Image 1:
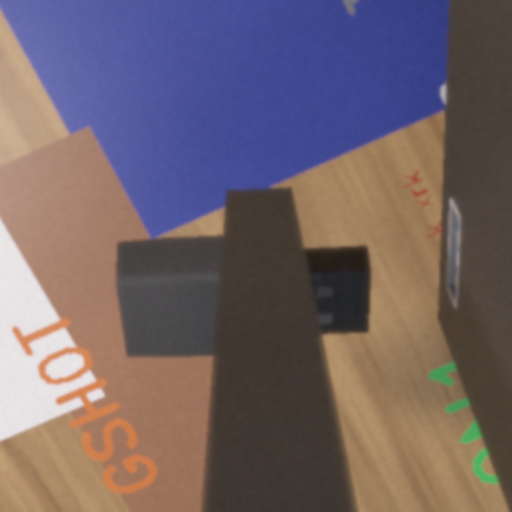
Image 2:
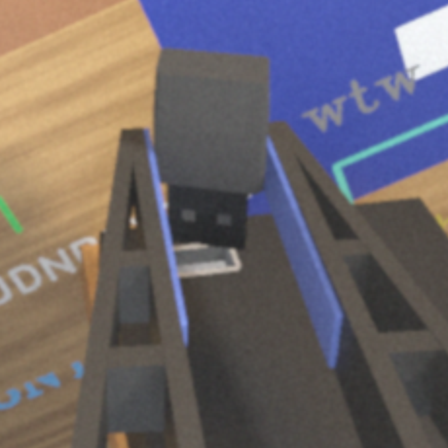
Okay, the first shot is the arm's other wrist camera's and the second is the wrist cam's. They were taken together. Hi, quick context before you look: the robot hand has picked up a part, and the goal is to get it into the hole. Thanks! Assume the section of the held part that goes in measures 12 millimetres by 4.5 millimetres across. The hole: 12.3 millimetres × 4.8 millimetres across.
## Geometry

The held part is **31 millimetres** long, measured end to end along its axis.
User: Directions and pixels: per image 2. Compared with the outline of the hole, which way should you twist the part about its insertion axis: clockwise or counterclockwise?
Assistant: Twist it counterclockwise.
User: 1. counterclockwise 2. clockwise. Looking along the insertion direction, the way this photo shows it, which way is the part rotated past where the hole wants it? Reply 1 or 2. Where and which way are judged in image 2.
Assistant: 2
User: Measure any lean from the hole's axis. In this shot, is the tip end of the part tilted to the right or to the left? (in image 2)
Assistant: It's tilted to the right.
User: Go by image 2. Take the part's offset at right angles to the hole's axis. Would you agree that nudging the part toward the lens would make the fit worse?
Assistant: Yes
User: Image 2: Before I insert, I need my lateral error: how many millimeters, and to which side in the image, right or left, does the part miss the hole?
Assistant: 1.1 mm, right
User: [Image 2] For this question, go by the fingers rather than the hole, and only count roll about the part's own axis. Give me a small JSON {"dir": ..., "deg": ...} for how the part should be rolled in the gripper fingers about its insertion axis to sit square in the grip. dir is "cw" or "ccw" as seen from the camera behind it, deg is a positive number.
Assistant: {"dir": "ccw", "deg": 15}
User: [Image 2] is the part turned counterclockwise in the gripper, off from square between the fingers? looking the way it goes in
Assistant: no
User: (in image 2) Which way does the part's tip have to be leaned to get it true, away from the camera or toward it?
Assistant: Away
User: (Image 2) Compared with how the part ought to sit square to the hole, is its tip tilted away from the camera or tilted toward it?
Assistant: Toward it
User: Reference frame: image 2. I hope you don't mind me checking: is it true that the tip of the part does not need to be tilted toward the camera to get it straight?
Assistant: Yes
